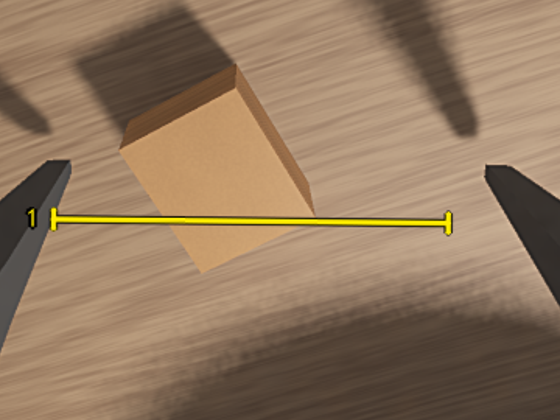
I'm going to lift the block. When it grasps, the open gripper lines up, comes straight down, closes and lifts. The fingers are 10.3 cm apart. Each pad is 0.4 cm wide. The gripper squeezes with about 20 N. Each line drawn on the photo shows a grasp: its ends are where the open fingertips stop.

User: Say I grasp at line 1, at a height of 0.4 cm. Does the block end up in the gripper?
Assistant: No
